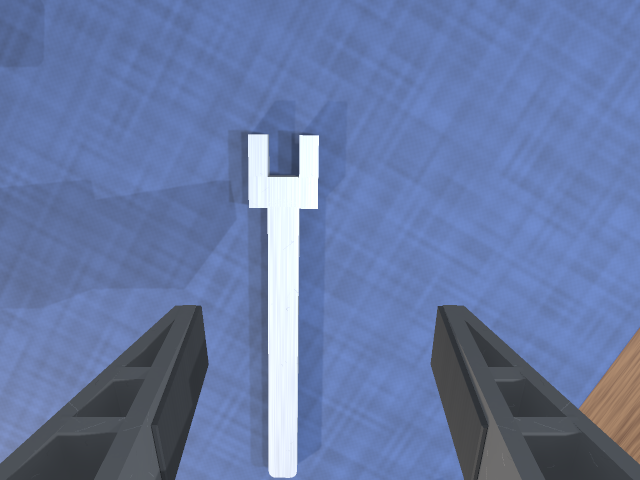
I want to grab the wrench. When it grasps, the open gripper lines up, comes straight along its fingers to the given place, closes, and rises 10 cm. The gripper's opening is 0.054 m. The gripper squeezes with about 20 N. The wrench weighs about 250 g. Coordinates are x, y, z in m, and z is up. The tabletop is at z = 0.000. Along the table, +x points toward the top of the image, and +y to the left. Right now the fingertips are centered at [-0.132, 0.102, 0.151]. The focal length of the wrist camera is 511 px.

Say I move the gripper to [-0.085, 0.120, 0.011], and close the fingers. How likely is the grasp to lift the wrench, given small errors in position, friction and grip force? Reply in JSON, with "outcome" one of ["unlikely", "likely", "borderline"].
{"outcome": "borderline"}

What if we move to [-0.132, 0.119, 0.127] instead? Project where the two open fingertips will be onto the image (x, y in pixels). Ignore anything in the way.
[163, 303] and [355, 303]

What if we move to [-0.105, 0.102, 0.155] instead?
[195, 226] and [444, 226]

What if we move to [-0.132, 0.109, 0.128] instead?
[196, 304] and [389, 304]
